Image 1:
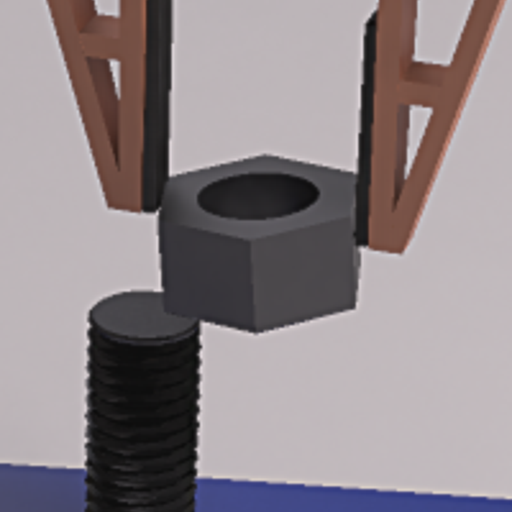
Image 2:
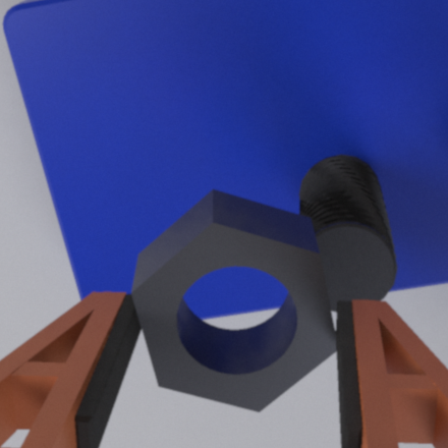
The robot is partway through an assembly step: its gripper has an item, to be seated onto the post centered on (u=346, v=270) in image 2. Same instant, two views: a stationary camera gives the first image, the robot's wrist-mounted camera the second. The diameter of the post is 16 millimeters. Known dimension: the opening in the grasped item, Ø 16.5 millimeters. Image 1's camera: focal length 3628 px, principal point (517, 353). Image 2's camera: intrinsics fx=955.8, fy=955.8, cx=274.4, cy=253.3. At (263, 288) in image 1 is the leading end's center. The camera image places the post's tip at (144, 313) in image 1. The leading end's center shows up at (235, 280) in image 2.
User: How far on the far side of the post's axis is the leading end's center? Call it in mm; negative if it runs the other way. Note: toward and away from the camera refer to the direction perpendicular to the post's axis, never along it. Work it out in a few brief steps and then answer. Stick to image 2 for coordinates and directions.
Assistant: Image 2: leading end at (235, 280), post at (346, 270)
Image 1: leading end at (263, 288), post at (144, 313)
Let g be the gap along the axis, d the offset away from image 2's camera, and s the offset to the right in image 2
s ≈ -16.9 mm
In image 2 it looks 0.1 mm out along the axis: 0.4 g + 0.91 d + 0.13 s = 0.1
In image 1 it looks 3.7 mm out along the axis: 0.9 g + 0.42 d + 0.14 s = 3.7
Solving: g = 7.0 mm, d = -0.6 mm
=> -0.6

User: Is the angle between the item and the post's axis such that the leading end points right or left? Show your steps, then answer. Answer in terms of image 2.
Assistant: Leading end at (235, 280)
10 mm back along its center line: (236, 310)
If it were straight, that would be at (229, 309)
The difference has a component of 6.8 px right
At about 7.18 px/mm, that's 6.8 / 7.18 = 0.9 mm
Its tail end leans asin(0.9 / 10) = 5° that way, so its leading end points left
=> left

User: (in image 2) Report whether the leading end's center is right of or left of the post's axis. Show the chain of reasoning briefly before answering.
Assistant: Leading end at (235, 280), post at (346, 270)
Gap along the axis ≈ 7.1 mm
Pushed straight on, it lands at (238, 261)
Its miss has a component of 108.7 px left
Scale that way ≈ 6.43 px/mm
Offset = 108.7 / 6.43 = 16.9 mm
=> left

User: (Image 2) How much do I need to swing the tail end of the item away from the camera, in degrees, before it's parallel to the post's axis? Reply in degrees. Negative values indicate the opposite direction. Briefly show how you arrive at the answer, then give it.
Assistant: Leading end at (235, 280)
10 mm back along its center line: (236, 310)
If it were straight, that would be at (229, 309)
The difference has a component of 0.3 px farther from the camera
At about 6.46 px/mm, that's 0.3 / 6.46 = 0.0 mm
Its tail end leans asin(0.0 / 10) = 0° that way
=> 0
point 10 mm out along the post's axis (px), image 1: (146, 247)
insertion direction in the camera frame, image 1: [-0.07, 0.89, 0.45]
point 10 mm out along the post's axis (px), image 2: (349, 297)
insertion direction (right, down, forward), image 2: [0.04, -0.38, 0.92]
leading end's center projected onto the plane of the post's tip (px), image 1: (261, 335)
